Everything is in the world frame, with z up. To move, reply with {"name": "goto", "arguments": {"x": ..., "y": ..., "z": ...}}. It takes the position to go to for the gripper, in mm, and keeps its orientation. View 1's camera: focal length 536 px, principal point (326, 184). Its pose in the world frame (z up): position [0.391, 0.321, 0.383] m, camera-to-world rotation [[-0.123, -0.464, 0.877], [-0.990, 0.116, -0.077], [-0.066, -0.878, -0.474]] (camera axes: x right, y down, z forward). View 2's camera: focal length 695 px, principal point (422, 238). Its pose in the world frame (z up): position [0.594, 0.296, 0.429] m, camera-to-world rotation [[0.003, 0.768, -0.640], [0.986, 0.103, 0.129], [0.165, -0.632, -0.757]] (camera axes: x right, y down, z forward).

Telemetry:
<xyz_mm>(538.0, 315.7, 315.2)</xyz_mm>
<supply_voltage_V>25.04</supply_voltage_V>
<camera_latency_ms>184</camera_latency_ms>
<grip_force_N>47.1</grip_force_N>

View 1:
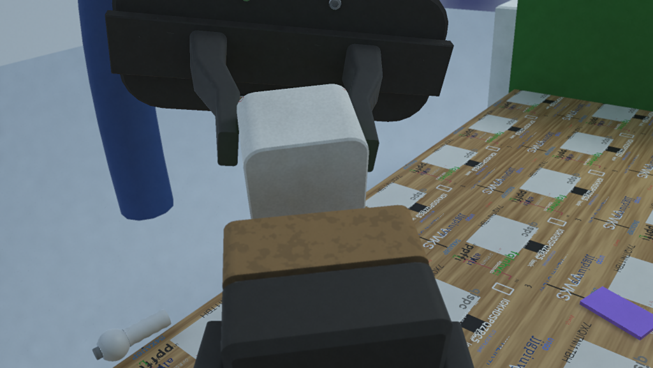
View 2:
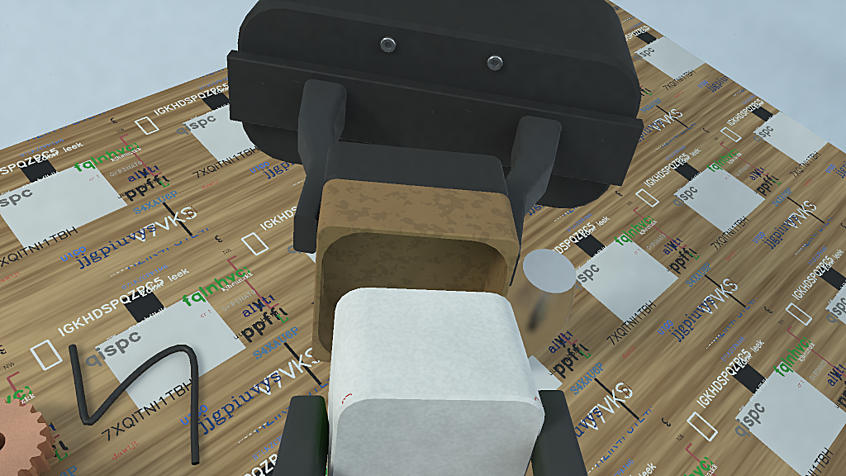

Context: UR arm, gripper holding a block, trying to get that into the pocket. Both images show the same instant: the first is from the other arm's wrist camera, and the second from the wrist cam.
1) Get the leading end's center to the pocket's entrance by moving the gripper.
{"name": "goto", "arguments": {"x": 517.1, "y": 315.9, "z": 301.7}}

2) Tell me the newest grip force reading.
47.1 N

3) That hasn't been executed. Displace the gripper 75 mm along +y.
{"name": "goto", "arguments": {"x": 538.0, "y": 390.7, "z": 315.2}}
